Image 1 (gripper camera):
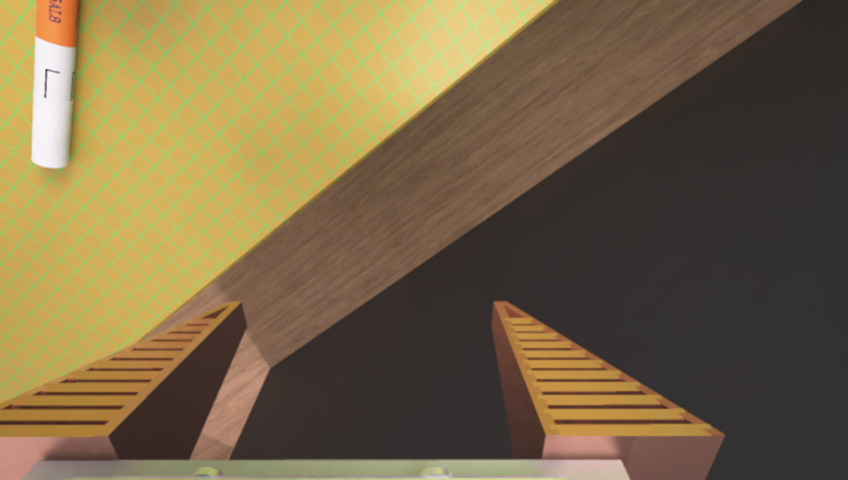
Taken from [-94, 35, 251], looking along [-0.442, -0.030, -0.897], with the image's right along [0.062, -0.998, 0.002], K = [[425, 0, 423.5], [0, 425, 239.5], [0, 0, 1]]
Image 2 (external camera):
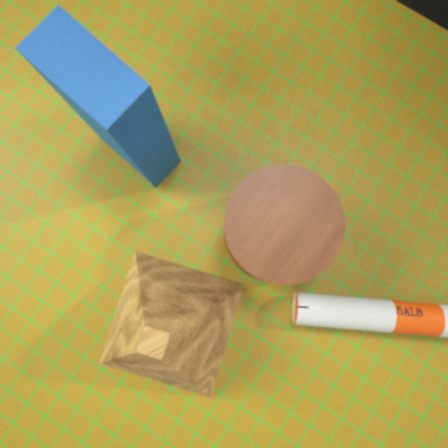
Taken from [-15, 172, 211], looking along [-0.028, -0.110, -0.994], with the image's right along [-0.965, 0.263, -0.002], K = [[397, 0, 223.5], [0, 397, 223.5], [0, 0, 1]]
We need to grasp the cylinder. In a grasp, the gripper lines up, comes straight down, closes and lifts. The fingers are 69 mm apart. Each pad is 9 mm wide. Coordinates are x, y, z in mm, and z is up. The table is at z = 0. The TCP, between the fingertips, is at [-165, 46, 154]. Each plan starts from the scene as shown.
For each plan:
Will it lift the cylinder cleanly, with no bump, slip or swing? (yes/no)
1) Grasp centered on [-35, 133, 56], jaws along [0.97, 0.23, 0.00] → no
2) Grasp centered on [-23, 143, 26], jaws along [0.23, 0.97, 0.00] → no
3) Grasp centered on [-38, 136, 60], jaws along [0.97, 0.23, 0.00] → no
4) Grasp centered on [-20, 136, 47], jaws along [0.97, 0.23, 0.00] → no
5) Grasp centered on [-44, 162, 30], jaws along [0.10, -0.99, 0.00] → yes
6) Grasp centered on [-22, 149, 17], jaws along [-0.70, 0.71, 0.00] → no
